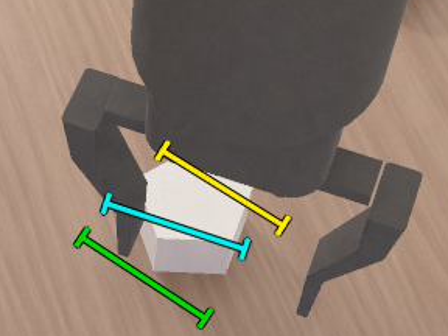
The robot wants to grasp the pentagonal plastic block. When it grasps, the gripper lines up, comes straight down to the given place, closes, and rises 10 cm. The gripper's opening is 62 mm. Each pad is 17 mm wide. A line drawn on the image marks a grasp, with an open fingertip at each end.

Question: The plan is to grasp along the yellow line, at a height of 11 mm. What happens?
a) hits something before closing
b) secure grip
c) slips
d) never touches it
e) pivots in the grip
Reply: b
